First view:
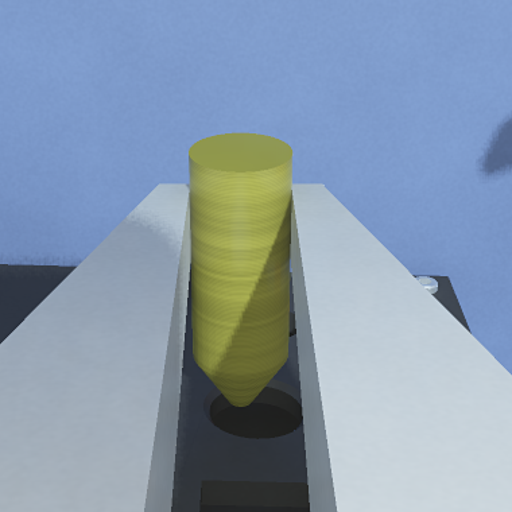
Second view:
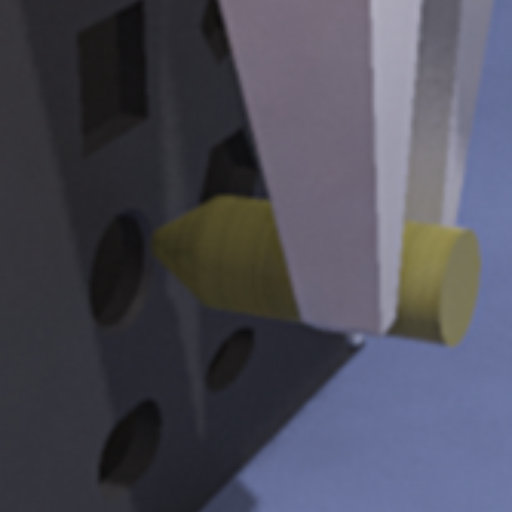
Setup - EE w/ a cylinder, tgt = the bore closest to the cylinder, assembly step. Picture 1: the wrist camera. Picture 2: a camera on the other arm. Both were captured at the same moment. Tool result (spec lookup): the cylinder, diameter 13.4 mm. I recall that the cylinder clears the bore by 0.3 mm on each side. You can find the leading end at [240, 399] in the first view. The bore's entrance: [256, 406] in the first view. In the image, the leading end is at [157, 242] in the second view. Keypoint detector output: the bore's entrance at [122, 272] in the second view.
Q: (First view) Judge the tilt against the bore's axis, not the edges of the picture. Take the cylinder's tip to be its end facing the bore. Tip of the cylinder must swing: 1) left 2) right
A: 1

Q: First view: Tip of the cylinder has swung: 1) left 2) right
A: 2

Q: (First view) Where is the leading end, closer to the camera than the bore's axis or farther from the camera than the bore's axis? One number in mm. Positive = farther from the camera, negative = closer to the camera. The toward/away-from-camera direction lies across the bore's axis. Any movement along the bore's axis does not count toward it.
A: -4

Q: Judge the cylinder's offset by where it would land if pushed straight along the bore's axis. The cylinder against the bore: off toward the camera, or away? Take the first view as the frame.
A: toward the camera

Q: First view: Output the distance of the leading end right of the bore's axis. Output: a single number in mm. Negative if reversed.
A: -2

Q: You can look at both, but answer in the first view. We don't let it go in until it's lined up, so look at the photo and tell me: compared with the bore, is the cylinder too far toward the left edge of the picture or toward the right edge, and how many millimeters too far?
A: Toward the left edge, 2 mm
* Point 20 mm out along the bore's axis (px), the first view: [261, 285]
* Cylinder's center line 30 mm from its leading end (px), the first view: [240, 209]
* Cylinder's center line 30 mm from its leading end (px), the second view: [391, 277]
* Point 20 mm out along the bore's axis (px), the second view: [271, 302]
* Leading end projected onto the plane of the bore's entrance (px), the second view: [132, 237]
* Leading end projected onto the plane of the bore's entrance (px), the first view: [239, 420]

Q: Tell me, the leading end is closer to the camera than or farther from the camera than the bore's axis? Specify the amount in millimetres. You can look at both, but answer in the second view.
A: Farther, 1 mm

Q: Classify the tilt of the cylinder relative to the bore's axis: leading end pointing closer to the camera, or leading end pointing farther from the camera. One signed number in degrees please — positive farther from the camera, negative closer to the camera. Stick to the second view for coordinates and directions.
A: -1

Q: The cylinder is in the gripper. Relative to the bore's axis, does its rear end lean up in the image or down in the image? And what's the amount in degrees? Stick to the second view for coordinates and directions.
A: Up, 2°

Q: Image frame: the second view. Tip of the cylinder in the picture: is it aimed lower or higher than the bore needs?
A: lower
